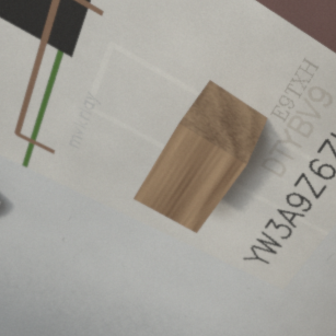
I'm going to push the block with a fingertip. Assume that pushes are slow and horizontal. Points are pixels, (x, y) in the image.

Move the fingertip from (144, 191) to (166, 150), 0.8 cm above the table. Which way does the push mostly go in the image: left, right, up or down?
up

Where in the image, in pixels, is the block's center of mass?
(203, 156)

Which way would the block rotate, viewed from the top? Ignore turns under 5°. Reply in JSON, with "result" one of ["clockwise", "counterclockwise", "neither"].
{"result": "clockwise"}
